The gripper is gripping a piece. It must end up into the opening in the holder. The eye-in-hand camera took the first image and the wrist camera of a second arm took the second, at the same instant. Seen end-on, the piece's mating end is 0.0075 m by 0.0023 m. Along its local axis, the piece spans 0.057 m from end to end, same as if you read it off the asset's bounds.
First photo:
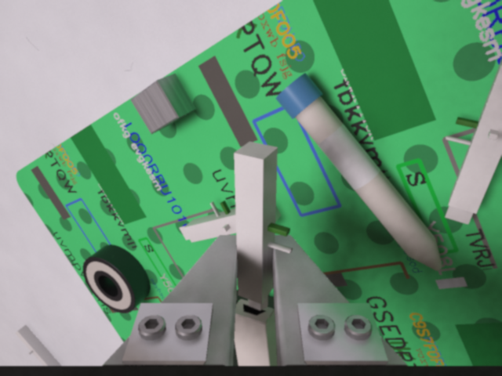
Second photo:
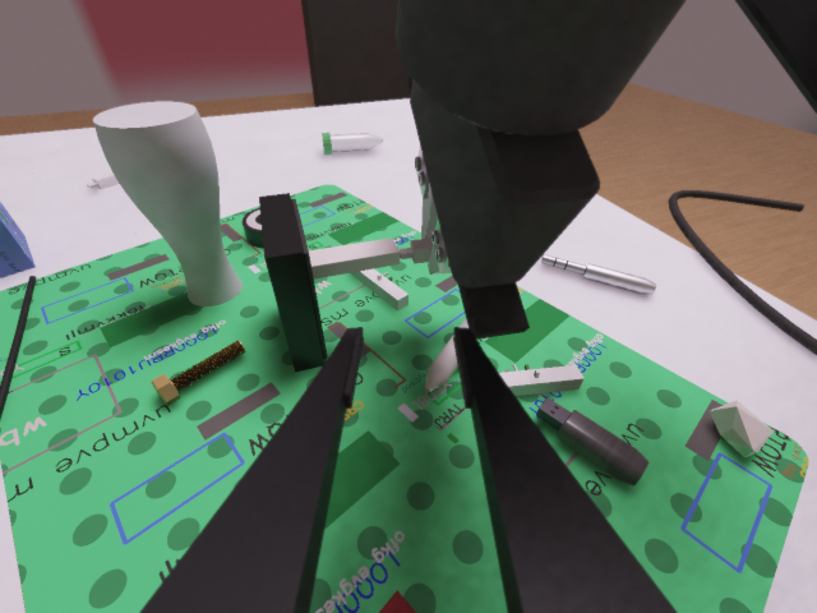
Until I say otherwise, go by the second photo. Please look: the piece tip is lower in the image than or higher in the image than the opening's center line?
lower
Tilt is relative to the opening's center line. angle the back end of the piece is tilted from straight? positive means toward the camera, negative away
+5°
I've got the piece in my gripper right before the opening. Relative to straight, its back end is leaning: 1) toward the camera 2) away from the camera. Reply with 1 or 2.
1
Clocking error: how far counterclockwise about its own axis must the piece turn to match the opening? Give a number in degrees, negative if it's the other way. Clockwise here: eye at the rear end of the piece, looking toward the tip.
0
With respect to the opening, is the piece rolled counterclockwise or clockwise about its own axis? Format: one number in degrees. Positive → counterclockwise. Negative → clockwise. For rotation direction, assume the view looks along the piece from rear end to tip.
0
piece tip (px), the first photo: [255, 305]
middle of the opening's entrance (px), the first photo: [252, 310]
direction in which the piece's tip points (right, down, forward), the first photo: [0.00, 0.87, 0.50]
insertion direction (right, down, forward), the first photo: [0.09, 0.89, 0.45]
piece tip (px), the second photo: [399, 253]
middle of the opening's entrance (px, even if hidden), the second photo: [396, 250]
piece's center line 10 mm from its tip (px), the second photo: [419, 251]
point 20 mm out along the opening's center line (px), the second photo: [434, 244]
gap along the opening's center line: 0.1 cm
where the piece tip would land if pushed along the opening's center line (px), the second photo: [397, 253]
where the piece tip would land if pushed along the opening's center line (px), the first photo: [256, 308]
